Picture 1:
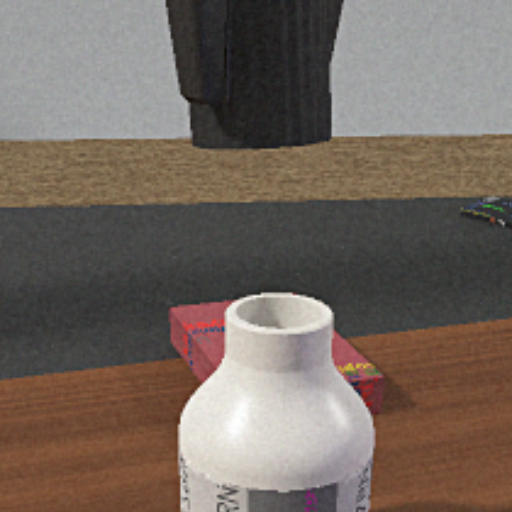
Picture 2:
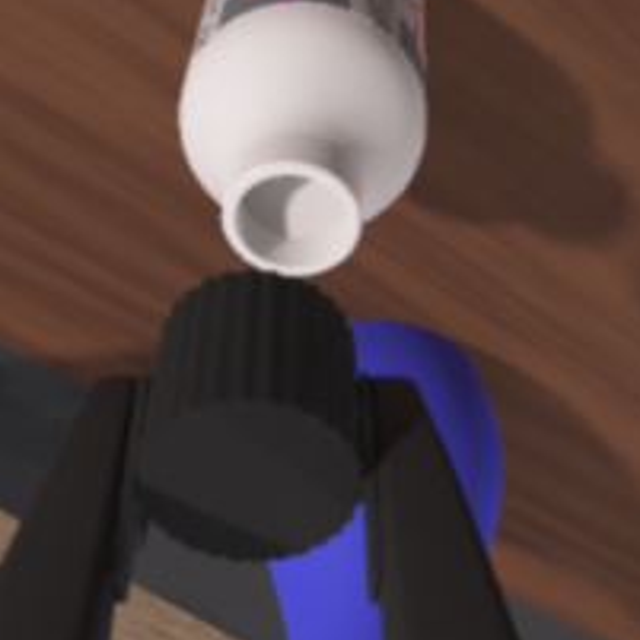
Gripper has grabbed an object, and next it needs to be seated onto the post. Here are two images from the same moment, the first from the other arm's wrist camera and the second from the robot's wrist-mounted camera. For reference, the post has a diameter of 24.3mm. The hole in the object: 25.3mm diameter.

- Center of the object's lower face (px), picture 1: x=262, y=141
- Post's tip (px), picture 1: x=279, y=311
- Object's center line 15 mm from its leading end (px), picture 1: x=257, y=60
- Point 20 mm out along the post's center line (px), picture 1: x=281, y=221
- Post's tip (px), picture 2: x=291, y=223
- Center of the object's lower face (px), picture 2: x=257, y=352
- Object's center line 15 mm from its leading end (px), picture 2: x=253, y=418
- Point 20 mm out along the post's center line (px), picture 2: x=282, y=299
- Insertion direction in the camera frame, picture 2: [0.06, -0.74, 0.67]
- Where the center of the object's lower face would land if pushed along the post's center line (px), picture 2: x=277, y=204
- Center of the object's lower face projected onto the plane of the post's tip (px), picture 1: x=260, y=311
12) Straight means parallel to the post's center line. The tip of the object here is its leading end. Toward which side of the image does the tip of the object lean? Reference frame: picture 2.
Left
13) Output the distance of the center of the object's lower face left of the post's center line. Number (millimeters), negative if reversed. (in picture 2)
+2.8
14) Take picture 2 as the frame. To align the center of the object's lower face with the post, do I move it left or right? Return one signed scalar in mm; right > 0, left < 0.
+2.8
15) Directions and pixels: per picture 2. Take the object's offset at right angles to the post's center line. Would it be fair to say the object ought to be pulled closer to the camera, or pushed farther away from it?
pushed
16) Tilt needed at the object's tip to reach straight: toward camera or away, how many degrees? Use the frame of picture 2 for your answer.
Toward, 8°
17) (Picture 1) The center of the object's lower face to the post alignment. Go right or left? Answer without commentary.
Right
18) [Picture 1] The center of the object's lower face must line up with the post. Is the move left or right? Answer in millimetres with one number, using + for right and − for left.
+4.4
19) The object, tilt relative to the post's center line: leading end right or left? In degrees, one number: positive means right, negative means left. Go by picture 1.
+4
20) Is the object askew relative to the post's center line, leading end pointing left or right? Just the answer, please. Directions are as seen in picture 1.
Right
